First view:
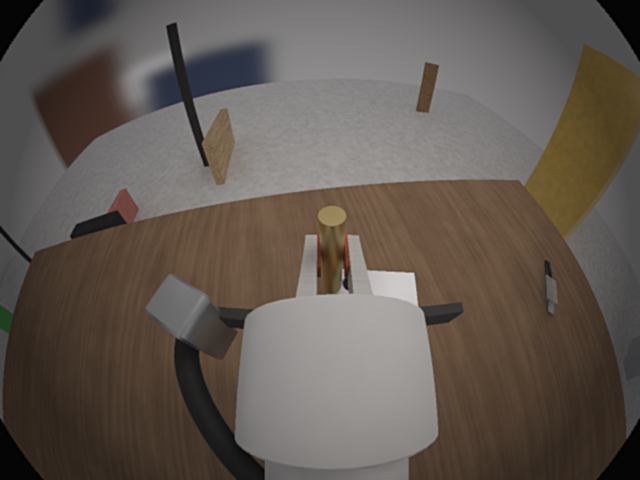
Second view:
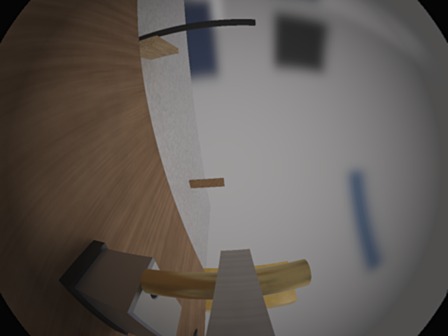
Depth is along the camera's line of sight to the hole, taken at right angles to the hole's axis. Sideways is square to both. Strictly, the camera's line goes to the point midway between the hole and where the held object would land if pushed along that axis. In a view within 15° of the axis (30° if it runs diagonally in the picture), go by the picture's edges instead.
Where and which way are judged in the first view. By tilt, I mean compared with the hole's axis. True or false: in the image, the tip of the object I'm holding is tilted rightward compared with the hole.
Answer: True

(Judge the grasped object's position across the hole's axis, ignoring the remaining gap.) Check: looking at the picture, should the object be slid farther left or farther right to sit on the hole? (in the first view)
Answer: Farther right

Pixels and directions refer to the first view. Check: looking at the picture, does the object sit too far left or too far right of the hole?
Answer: Too far left

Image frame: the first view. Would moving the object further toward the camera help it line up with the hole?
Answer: No

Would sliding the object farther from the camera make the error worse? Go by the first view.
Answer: No
